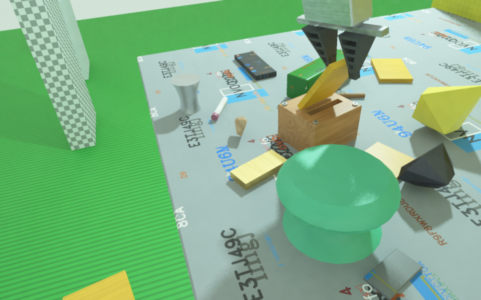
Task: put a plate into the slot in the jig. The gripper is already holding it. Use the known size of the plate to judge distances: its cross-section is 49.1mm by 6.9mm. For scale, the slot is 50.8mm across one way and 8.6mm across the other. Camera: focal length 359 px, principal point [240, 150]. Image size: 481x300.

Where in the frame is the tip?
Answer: [314, 100]
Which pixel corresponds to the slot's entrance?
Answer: [324, 106]
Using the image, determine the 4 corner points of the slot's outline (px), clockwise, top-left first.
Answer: [305, 112], [337, 98], [343, 101], [311, 115]
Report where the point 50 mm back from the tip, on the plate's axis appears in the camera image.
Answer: [334, 76]
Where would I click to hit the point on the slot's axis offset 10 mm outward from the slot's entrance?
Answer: [325, 99]
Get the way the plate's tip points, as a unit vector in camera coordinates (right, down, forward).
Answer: [-0.24, 0.38, 0.89]
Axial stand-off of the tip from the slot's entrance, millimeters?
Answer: 2.9 mm
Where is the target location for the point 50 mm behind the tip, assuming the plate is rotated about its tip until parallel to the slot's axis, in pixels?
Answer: [317, 60]
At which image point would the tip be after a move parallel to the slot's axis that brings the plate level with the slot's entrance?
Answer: [314, 102]
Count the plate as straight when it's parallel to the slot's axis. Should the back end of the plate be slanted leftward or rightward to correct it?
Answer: It should be slanted leftward.
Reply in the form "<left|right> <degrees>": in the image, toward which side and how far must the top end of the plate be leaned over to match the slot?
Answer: left 23
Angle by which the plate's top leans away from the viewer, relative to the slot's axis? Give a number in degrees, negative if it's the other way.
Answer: -27
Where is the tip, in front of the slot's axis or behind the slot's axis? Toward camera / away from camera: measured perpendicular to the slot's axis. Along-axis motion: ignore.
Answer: behind
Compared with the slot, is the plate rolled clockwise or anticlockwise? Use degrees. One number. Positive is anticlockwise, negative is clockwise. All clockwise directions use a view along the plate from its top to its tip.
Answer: 0
